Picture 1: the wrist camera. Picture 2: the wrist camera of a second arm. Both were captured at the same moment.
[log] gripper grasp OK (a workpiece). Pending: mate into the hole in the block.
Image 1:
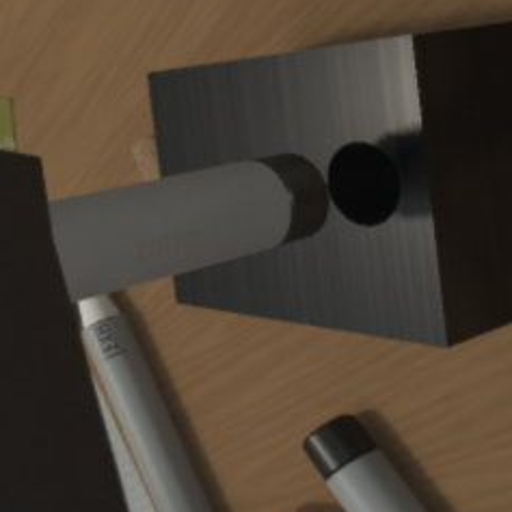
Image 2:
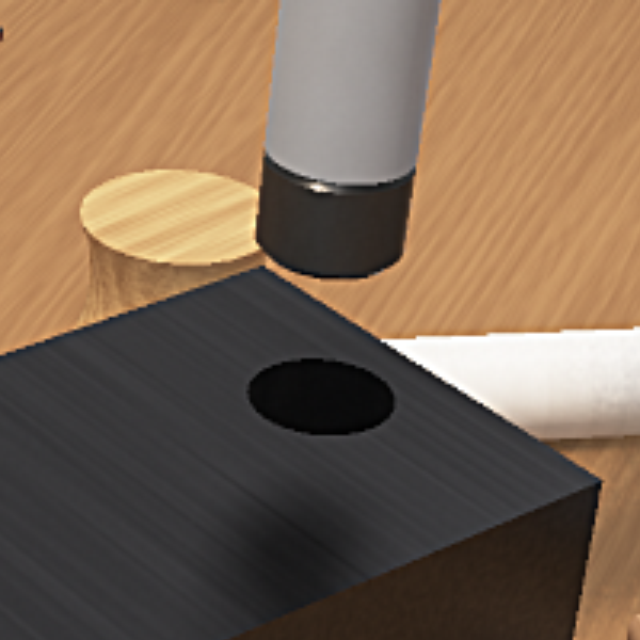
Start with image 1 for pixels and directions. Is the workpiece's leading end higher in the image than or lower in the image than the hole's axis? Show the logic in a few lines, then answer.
Leading end at (296, 195), hole at (362, 184)
Gap along the axis ≈ 16.9 mm
Pushed straight in, it lands at (359, 180)
Its miss has a component of 4.5 px up in the image
Scale that way ≈ 5.48 px/mm
Offset = 4.5 / 5.48 = 0.8 mm
So: higher
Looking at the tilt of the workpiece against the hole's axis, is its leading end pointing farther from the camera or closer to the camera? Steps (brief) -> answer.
If it were straight, the workpiece would be seen about 43° from end-on
It's seen about 41° from end-on
Its tail end leans 43 - 41 = 2° closer to the camera, so its leading end points farther from the camera
So: farther
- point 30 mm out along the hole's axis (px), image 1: (244, 212)
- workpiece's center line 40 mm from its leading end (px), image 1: (124, 236)
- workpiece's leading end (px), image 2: (328, 250)
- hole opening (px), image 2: (321, 396)
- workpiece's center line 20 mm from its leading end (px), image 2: (352, 61)
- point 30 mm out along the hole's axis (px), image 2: (349, 131)
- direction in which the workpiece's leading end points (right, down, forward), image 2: [-0.07, 0.77, 0.64]
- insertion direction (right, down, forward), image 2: [-0.04, 0.75, 0.66]
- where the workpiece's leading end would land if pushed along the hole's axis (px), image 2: (313, 394)
